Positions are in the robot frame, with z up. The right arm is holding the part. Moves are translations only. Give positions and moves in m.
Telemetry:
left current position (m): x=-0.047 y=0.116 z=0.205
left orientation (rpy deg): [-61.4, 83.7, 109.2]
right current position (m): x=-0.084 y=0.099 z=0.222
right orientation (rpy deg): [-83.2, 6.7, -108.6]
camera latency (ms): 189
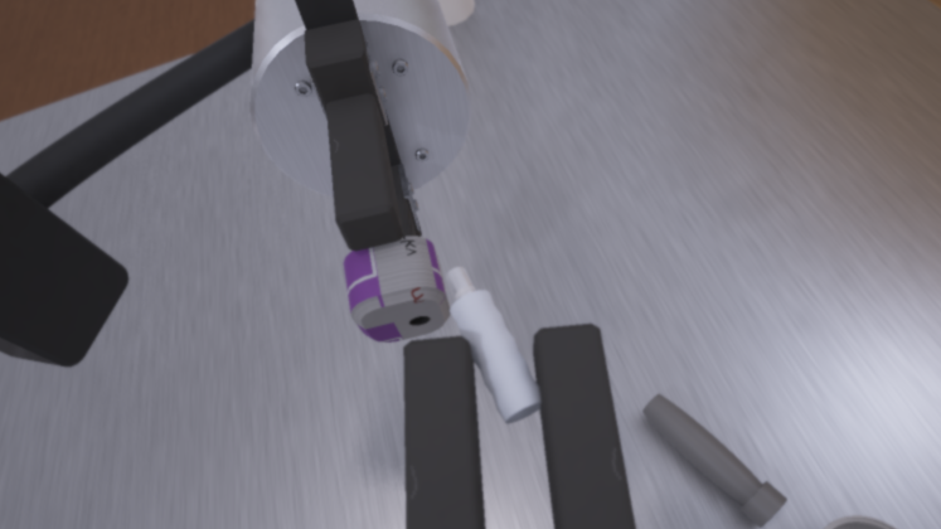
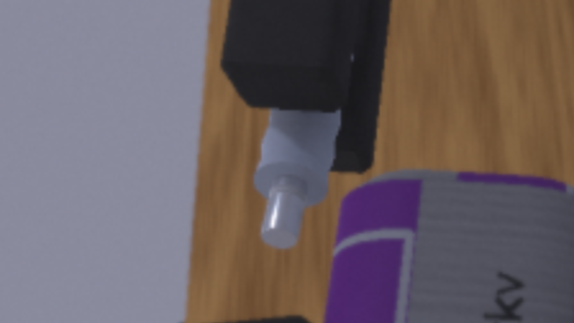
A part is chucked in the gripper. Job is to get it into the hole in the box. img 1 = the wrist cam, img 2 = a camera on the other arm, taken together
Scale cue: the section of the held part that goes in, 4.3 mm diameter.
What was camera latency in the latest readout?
189 ms
